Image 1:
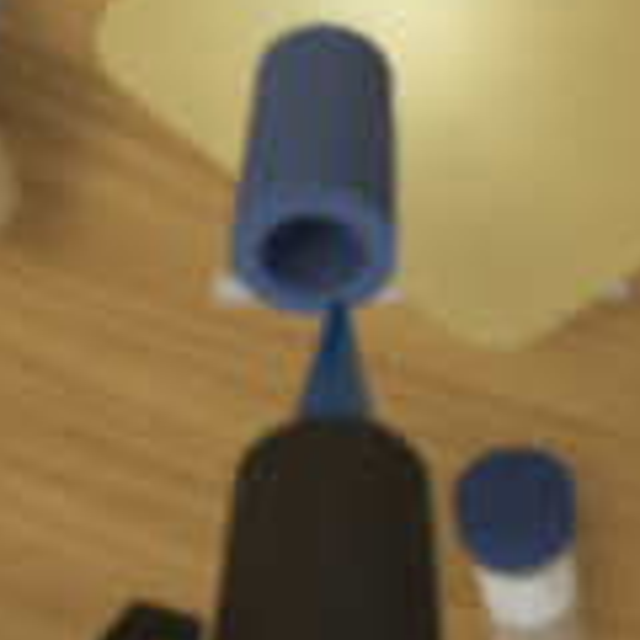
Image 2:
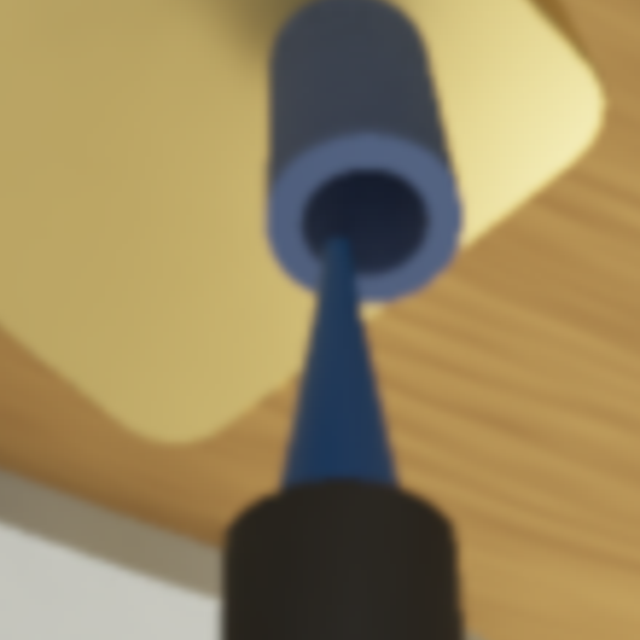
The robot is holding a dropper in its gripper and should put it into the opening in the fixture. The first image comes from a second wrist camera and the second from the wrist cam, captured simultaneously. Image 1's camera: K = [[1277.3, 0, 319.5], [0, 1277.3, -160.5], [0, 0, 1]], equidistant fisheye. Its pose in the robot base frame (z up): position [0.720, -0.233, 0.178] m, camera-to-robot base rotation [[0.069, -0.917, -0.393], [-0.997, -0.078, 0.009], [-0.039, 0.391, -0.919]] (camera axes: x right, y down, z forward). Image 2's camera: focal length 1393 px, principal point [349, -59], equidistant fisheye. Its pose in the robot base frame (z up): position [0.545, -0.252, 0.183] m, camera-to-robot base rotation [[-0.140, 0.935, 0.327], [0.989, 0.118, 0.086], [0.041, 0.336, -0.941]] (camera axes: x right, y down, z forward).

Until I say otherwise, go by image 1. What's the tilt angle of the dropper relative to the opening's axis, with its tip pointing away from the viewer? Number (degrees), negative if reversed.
13

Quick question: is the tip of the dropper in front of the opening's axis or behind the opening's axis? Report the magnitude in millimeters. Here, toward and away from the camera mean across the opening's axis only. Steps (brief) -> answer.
Image 1: tip at [338, 306], opening at [313, 256]
Image 2: tip at [336, 245], opening at [365, 223]
Let g be the gap along the axis, d the offset away from image 1's camera, and s the offset to the right in image 1
s ≈ 3.3 mm
In image 1 it looks 5.7 mm out along the axis: 0.67 g + 0.75 d - 0.01 s = 5.7
In image 2 it looks 1.8 mm out along the axis: 0.52 g - 0.84 d - 0.17 s = 1.8
Solving: g = 6.9 mm, d = 1.5 mm
Answer: behind, 1.5 mm
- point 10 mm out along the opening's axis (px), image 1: [309, 313]
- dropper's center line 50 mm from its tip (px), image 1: [328, 605]
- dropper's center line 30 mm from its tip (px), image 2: [340, 501]
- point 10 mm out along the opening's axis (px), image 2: [370, 277]
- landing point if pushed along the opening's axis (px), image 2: [334, 209]
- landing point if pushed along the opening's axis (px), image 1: [340, 266]

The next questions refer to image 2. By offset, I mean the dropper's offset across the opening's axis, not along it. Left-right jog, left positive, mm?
-3.0 mm

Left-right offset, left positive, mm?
3.0 mm
